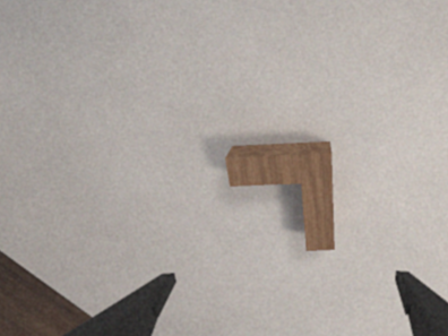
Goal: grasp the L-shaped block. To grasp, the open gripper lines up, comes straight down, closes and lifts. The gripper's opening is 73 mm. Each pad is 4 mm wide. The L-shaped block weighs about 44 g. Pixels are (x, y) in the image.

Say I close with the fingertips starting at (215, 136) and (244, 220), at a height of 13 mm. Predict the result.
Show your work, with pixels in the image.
Way in: clear.
The fingers overlap it by 10 mm from their tips.
They only catch its edge, so the first finger pushes it aside.
Answer: A finger catches its edge, and pushes it aside.
